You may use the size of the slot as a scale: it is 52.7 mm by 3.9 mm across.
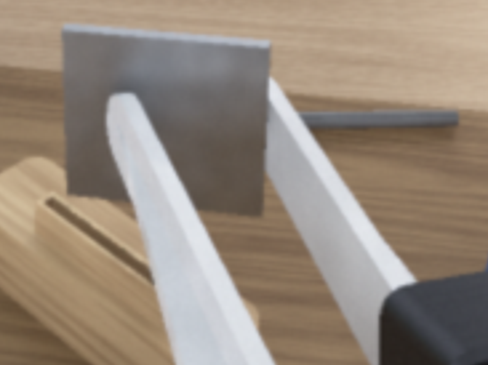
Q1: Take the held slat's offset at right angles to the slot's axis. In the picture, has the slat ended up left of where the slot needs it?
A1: No
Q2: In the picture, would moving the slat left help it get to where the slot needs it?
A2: Yes
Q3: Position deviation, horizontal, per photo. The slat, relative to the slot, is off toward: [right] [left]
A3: Right
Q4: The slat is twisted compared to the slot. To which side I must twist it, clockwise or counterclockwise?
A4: Clockwise
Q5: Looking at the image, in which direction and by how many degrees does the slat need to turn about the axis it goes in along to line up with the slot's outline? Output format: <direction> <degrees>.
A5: clockwise 34
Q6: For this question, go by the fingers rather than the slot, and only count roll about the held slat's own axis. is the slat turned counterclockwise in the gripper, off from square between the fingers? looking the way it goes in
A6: no
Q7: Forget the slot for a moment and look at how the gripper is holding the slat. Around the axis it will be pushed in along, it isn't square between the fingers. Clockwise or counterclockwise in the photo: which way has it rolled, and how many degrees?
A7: clockwise, 28 degrees
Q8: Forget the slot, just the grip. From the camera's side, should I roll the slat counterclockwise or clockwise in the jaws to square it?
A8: counterclockwise
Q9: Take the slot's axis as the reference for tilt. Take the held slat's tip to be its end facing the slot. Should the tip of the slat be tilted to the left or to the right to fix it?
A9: The tip should be tilted to the left.
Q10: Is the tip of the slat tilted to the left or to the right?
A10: The tip is tilted to the right.
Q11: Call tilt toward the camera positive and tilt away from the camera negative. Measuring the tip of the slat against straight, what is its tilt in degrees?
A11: +4°
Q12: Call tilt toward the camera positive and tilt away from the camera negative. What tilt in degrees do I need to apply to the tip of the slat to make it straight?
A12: -4°
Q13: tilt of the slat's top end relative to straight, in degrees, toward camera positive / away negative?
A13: -4°
